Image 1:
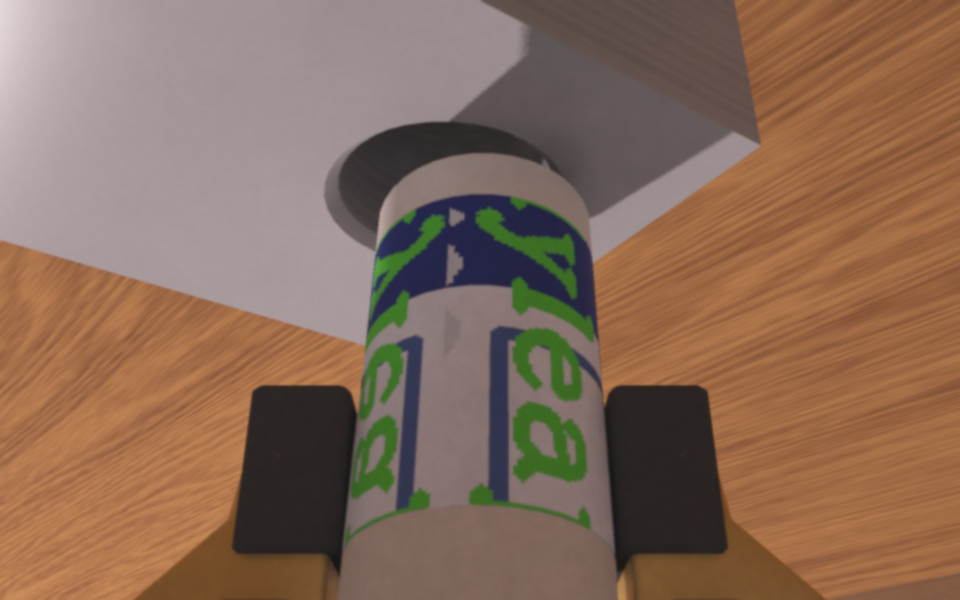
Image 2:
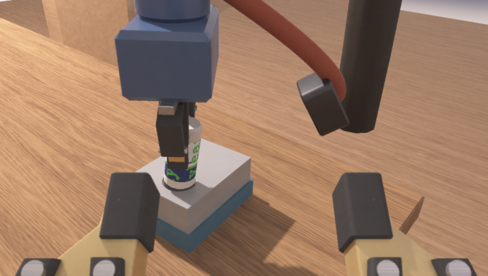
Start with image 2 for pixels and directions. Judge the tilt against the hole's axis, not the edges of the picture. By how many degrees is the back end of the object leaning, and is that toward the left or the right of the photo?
8.5°, toward the right.

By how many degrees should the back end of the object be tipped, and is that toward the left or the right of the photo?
8.5°, toward the left.

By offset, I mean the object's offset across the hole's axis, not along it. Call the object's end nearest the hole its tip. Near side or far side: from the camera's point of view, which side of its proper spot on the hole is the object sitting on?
Near side

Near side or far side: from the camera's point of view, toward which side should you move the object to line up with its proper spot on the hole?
Far side

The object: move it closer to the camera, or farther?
Farther
